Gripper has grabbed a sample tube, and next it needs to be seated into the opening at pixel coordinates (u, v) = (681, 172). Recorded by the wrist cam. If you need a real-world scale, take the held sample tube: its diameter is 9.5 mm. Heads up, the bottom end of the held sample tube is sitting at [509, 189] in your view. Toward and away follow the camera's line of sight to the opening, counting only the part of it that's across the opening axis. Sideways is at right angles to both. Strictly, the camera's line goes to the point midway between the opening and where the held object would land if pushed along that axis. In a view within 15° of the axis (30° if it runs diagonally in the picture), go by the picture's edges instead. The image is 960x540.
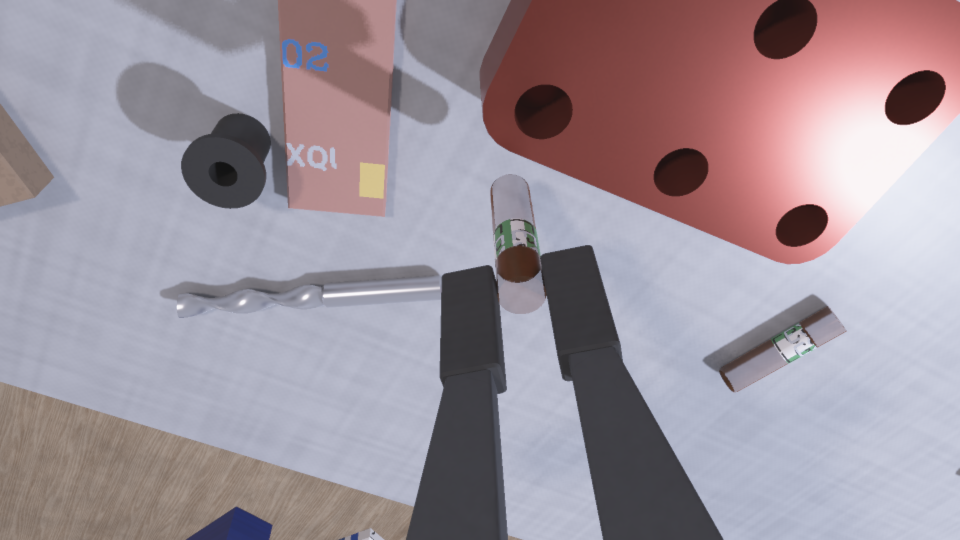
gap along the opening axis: 0.2 mm
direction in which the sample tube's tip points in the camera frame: [-0.02, -0.61, 0.80]
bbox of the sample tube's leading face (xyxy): [491, 174, 527, 204]
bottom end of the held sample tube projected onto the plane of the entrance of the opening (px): [509, 189]
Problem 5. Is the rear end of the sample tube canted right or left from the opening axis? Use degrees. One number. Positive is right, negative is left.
0
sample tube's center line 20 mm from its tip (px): [515, 237]
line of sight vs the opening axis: 34 degrees
